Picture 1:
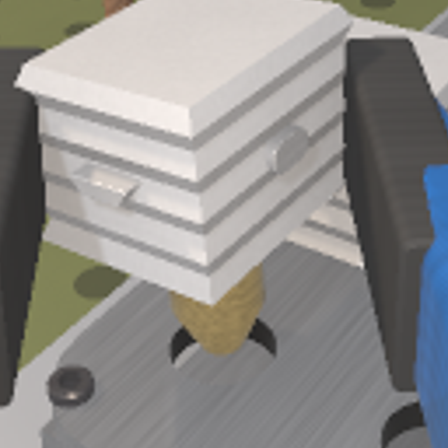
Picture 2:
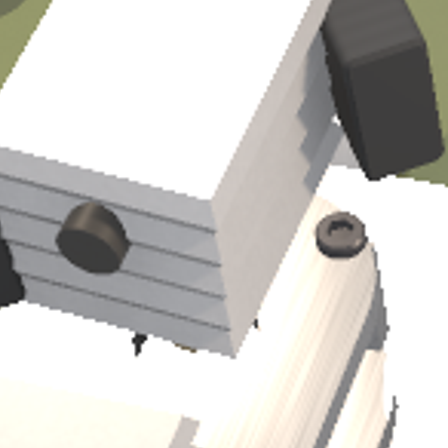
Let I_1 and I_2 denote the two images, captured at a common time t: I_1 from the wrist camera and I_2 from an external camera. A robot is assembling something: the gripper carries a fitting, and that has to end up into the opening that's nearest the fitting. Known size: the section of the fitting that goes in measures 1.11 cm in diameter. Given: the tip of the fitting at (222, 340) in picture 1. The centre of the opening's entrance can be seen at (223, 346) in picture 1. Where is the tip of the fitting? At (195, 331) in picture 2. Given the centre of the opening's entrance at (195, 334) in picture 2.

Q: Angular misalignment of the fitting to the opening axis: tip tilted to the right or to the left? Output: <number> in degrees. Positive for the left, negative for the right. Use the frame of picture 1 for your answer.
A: -3
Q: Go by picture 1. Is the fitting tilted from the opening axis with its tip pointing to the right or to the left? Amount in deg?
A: 3 degrees right
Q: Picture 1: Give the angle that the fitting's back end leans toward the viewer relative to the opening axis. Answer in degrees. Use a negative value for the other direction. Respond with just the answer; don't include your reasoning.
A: -2
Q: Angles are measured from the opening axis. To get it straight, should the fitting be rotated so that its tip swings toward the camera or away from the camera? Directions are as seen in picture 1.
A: Away from the camera
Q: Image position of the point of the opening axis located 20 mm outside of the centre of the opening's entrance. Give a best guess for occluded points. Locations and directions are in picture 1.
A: (216, 202)
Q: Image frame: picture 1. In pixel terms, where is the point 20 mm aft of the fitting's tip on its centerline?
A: (205, 193)
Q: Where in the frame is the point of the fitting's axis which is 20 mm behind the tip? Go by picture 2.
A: (174, 202)
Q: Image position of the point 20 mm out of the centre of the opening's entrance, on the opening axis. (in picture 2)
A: (161, 204)
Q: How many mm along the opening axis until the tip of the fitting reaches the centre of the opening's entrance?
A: 1 mm
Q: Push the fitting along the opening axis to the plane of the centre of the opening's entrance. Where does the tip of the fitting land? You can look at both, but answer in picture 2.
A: (196, 336)
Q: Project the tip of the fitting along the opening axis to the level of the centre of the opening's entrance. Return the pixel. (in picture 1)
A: (222, 345)
